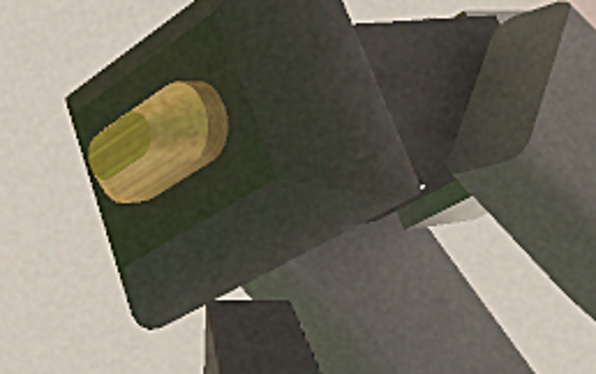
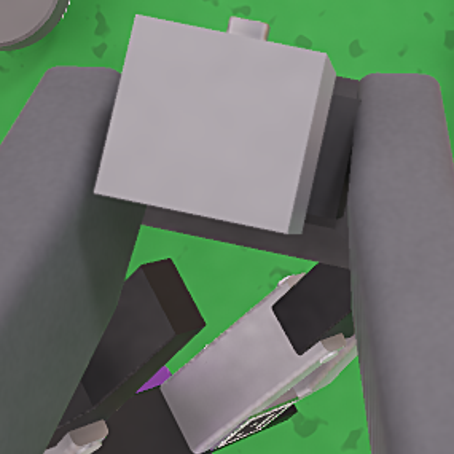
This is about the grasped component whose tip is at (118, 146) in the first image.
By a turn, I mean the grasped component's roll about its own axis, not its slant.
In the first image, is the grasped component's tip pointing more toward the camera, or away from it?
Toward
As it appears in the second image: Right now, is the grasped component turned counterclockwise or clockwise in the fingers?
Clockwise
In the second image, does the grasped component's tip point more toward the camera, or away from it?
Away
